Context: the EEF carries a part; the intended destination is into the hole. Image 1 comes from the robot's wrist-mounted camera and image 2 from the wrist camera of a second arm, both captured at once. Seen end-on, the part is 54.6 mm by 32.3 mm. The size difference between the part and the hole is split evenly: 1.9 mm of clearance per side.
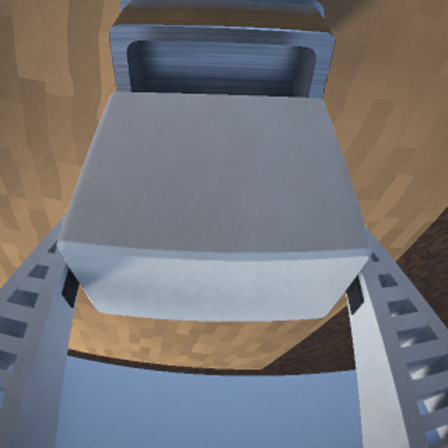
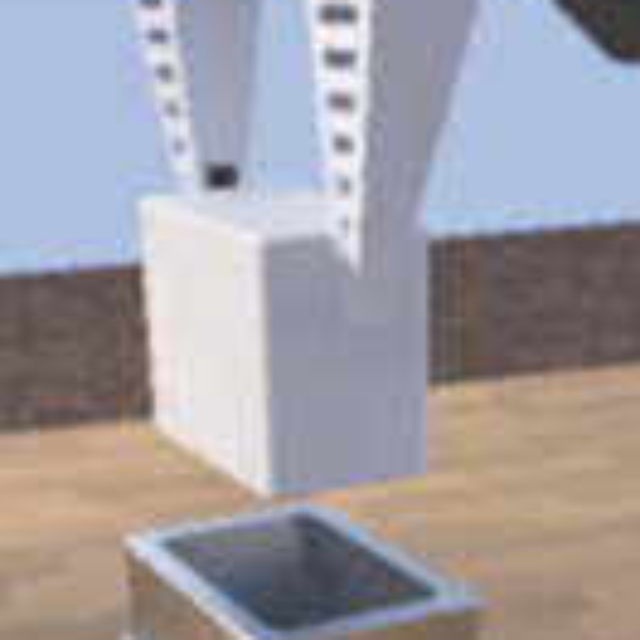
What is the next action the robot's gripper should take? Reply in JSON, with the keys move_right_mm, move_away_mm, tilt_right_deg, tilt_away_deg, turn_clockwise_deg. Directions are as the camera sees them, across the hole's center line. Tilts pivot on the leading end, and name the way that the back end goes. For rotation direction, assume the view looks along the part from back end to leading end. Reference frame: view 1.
{"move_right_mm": 1.1, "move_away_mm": 0.1, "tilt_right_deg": 0, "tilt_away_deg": 0, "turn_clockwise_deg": 0}
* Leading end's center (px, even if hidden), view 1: (215, 140)
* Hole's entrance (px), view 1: (220, 92)
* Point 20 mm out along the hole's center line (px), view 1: (219, 133)
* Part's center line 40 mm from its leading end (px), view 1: (213, 275)
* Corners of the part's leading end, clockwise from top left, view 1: (113, 92), (321, 99), (300, 179), (128, 174)
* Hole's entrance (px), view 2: (292, 567)
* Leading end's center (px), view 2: (285, 451)
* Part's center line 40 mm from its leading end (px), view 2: (277, 235)
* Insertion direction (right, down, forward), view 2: [0.02, 0.90, 0.43]
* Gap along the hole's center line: 23.1 mm
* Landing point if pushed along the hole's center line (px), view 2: (290, 565)
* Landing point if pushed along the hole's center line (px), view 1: (216, 92)
